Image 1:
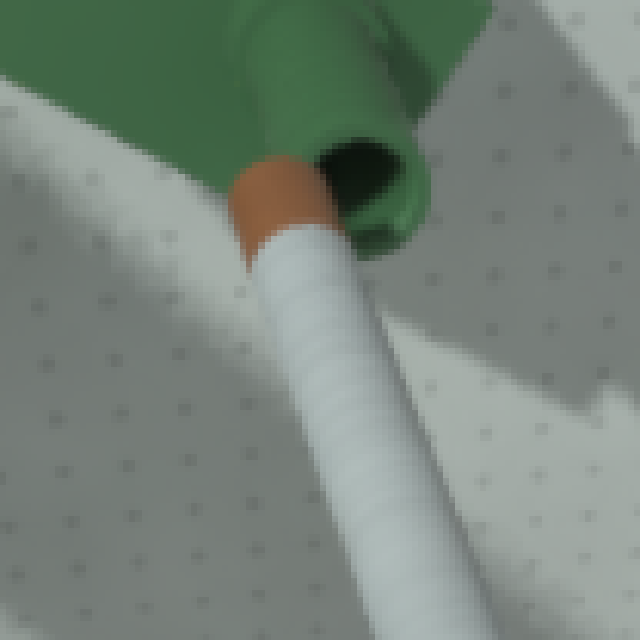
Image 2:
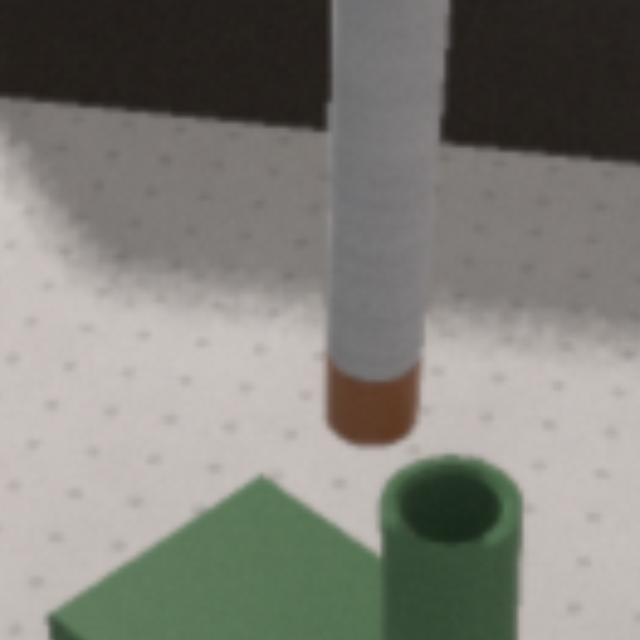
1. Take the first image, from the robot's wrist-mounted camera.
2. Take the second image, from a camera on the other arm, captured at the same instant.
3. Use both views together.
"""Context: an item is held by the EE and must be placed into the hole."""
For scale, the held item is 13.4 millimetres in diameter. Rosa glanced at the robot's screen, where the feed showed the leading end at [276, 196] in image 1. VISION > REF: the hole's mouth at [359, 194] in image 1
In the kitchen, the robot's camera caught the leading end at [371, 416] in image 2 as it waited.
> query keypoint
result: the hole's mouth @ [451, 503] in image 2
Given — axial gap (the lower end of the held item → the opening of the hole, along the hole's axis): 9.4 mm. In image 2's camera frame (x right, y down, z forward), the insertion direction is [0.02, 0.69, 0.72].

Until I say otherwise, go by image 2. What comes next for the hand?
Tilt the item's back end 2.8 degrees to the left and 8.4 degrees further from the camera, pivoting on its leading end. Shift the item 11.3 mm to the right and 7.9 mm nearer to the camera. Then push it straight in.
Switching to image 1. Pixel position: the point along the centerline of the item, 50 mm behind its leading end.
[376, 463]
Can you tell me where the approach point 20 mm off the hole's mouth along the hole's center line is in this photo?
[387, 271]
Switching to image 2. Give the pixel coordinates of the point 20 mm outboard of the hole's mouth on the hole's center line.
[452, 394]
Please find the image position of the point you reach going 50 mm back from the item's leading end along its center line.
[383, 149]
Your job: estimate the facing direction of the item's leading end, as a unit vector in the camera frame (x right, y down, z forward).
[-0.02, 0.58, 0.82]
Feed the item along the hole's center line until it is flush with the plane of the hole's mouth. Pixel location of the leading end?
[372, 466]
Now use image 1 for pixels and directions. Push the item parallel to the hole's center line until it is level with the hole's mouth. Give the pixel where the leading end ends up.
[266, 161]
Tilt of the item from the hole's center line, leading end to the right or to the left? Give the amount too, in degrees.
left, 2.1 degrees
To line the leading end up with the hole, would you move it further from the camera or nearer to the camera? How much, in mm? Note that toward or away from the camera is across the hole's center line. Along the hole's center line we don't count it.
further, 8.7 mm
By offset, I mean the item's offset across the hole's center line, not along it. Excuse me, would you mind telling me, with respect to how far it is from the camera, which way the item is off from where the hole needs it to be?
Too near the camera
